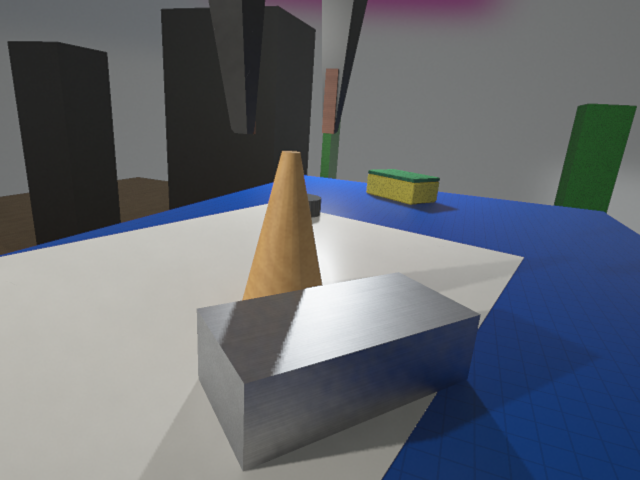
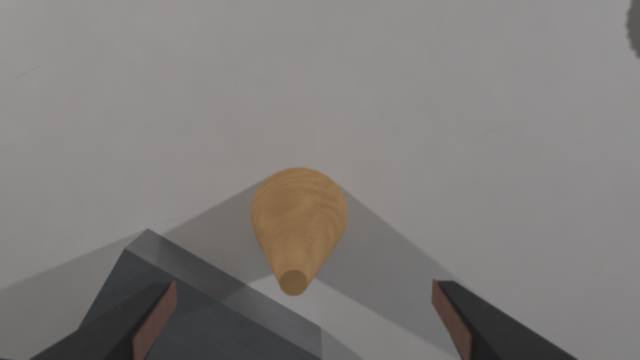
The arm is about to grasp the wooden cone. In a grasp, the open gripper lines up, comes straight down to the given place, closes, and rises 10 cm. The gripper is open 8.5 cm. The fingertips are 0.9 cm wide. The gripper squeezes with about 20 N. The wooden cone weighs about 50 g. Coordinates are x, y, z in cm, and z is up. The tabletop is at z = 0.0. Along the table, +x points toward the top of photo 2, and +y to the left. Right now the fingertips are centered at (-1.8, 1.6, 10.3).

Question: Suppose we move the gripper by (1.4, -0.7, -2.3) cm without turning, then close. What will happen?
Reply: The fingers miss it, and close on air.

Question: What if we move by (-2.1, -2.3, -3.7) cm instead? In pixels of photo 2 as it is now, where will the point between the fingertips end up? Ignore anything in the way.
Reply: (361, 302)
